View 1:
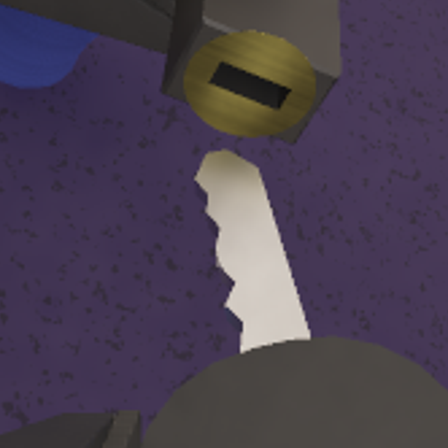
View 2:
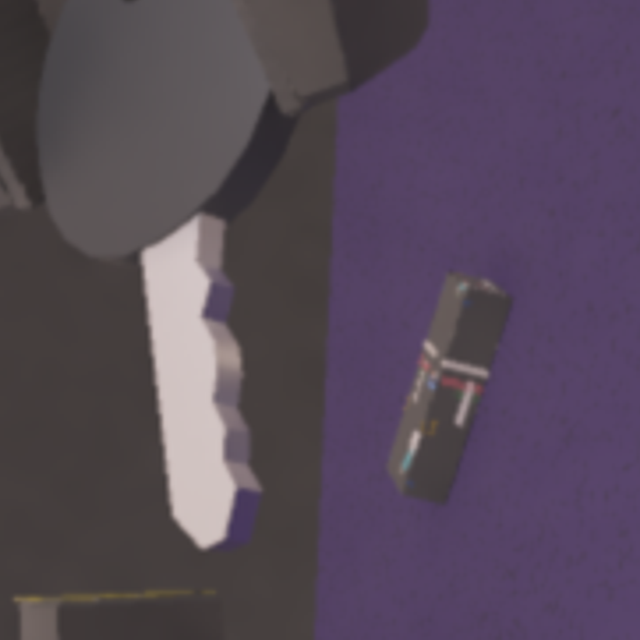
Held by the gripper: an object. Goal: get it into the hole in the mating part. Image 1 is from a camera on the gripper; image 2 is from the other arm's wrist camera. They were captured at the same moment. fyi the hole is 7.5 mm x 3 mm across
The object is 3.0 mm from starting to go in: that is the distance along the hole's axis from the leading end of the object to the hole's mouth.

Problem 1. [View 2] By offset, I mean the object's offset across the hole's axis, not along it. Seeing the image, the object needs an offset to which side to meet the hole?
The left
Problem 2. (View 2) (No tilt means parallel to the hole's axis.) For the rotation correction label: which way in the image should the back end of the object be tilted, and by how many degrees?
Right, 4°
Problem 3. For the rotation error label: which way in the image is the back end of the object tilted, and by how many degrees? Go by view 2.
Left, 4°
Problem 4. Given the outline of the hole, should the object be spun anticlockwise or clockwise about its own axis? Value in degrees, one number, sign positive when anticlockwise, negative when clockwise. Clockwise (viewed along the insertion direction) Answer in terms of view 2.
-27
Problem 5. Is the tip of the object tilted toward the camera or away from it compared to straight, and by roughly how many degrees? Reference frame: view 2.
Toward the camera, 16°
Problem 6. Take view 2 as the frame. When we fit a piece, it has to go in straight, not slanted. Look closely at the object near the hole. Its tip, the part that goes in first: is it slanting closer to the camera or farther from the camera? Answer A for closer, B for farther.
A
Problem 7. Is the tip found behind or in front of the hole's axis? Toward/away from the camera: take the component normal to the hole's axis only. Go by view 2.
behind
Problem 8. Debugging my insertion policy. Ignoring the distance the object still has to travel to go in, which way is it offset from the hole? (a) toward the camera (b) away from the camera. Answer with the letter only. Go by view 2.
b
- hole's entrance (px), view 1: [250, 85]
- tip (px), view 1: [217, 159]
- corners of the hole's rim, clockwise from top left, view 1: [221, 60], [291, 89], [278, 110], [208, 82]
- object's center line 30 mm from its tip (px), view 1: [293, 428]
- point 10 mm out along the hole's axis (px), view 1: [245, 153]
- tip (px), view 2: [225, 545]
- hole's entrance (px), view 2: [115, 596]
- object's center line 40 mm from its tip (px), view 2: [159, 35]
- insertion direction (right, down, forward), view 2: [0.04, 1.00, -0.06]
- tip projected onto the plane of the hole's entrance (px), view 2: [227, 591]
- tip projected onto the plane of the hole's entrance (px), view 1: [219, 139]
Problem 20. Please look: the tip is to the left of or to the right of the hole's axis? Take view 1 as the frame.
left
